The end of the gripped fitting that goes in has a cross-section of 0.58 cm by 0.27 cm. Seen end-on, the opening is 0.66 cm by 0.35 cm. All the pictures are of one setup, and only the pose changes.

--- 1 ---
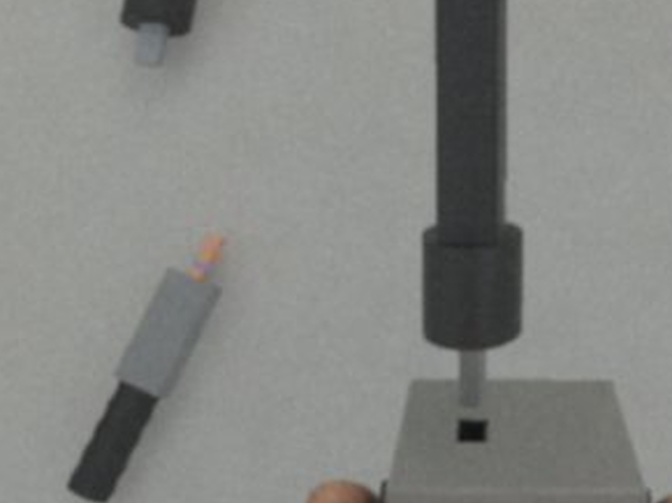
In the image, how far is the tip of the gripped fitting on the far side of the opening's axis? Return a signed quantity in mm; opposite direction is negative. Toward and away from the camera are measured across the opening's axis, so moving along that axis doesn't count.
-0.1
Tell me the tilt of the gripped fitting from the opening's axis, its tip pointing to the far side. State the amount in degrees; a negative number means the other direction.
0
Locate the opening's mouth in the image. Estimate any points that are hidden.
(472, 430)
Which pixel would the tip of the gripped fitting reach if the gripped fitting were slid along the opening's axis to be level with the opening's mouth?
(472, 430)

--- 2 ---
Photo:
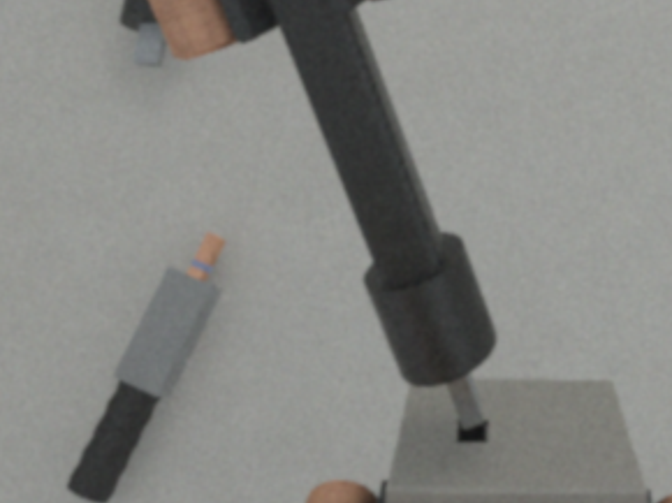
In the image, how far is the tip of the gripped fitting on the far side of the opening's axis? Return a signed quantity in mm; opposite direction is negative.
-3.5
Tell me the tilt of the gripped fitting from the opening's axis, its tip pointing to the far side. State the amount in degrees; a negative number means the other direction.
7
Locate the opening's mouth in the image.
(472, 430)
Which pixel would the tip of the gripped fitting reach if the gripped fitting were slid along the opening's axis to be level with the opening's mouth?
(472, 442)

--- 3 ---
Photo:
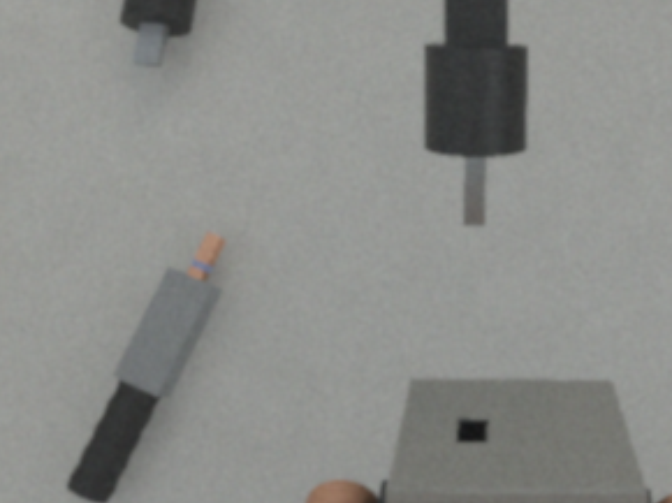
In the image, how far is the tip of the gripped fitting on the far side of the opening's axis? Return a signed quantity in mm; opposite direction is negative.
0.0
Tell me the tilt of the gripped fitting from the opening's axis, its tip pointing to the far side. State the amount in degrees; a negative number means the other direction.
0
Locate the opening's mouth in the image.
(472, 430)
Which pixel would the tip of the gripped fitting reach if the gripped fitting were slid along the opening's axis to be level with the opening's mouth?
(472, 430)
